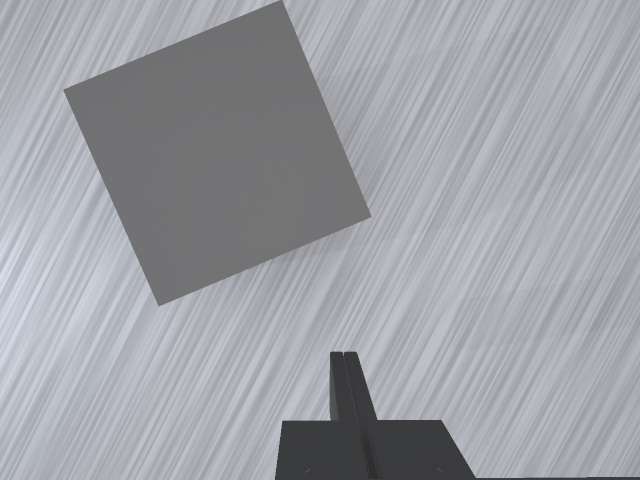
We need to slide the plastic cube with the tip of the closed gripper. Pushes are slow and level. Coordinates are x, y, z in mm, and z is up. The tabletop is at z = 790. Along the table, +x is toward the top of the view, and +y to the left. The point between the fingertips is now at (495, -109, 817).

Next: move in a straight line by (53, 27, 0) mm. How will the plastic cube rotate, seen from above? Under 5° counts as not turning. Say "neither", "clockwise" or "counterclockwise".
neither

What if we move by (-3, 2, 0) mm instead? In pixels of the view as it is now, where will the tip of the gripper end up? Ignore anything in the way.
(336, 389)
